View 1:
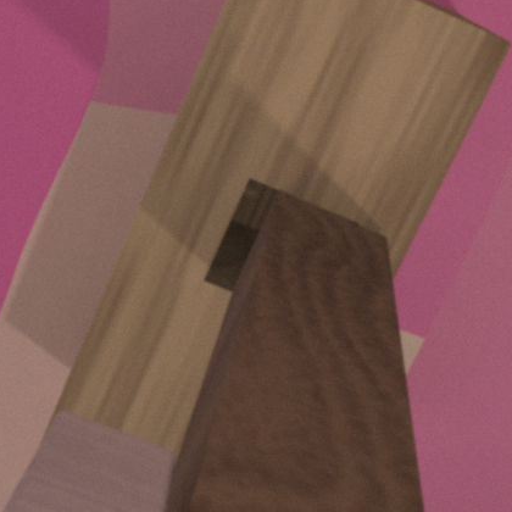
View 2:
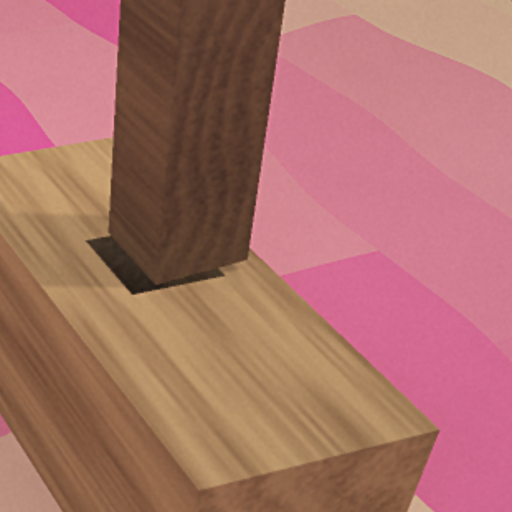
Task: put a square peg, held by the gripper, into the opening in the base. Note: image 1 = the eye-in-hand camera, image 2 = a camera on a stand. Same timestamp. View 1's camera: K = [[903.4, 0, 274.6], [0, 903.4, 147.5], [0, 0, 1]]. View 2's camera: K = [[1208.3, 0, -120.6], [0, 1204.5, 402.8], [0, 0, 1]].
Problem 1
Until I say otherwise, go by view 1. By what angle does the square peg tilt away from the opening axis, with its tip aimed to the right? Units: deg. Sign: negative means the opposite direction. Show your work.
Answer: Tip at [309, 262]
50 mm back along its center line: [288, 437]
If it were straight, that would be at [327, 454]
The difference has a component of 38.4 px to the left
At about 10.23 px/mm, that's 38.4 / 10.23 = 3.8 mm
Its tail end leans asin(3.8 / 50) = 4° that way, so its tip points to the right
Answer: 4

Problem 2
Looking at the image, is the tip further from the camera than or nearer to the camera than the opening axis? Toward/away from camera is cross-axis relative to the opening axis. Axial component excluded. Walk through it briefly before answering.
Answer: View 1: tip at [309, 262], opening at [280, 252]
View 2: tip at [176, 247], opening at [154, 257]
Let g be the gap along the axis, d the offset away from view 1's camera, and s the offset to the right in view 1
s ≈ 4.2 mm
In view 1 it looks 1.6 mm out along the axis: 0.36 g + 0.93 d - 0.04 s = 1.6
In view 2 it looks 2.3 mm out along the axis: 0.84 g - 0.26 d + 0.47 s = 2.3
Solving: g = 0.9 mm, d = 1.6 mm
Answer: Further

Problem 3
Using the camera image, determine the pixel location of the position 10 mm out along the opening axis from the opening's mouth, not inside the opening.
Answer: [281, 278]

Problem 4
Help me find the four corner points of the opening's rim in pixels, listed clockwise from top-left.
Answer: [249, 177], [358, 223], [310, 323], [203, 280]

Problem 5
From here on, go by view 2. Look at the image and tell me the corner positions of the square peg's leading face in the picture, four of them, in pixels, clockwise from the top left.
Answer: [111, 235], [194, 213], [243, 260], [156, 285]

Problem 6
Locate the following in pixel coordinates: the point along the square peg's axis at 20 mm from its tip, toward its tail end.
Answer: [186, 147]

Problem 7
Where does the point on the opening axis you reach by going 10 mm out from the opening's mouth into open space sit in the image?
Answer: [162, 208]

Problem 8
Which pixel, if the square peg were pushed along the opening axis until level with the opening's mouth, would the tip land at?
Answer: [175, 251]

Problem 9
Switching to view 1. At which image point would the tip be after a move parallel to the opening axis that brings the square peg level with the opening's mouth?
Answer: [308, 260]
